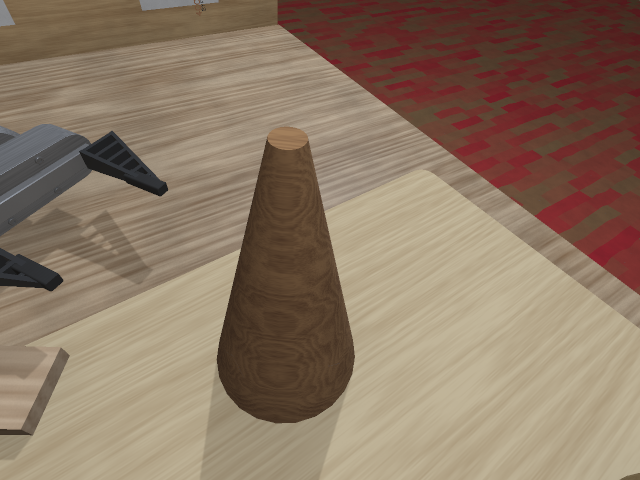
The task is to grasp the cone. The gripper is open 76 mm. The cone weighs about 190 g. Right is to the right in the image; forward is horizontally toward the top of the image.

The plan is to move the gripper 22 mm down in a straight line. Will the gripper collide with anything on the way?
Yes.
